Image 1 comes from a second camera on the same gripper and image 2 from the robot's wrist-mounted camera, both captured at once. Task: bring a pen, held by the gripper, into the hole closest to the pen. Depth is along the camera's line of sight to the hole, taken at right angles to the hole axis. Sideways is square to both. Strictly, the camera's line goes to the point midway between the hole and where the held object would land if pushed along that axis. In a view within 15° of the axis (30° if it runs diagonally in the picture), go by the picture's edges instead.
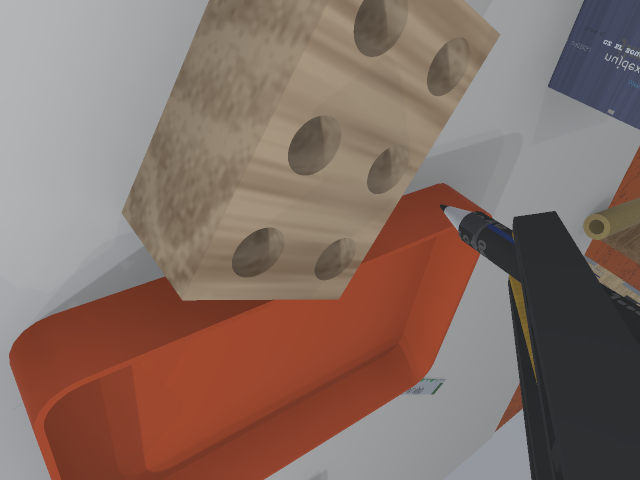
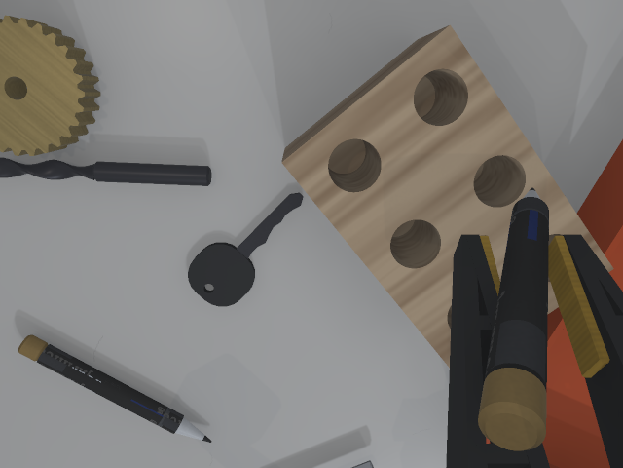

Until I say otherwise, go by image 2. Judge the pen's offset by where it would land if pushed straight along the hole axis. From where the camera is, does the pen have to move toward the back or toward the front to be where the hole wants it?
front

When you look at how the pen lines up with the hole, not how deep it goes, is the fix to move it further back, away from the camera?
No

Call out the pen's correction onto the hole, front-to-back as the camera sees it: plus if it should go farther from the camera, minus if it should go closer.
-1 mm

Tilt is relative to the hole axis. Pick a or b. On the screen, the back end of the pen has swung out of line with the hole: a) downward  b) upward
a

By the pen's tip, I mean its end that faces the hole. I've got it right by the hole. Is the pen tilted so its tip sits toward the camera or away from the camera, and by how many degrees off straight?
Tip away from the camera, 19°

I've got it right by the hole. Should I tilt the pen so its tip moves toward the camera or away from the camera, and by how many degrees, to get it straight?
Tip toward the camera, 19°

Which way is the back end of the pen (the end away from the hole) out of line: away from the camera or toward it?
Toward it

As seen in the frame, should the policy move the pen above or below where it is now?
Below

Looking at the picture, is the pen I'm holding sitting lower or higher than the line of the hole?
higher

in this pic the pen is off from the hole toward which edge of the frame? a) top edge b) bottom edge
a
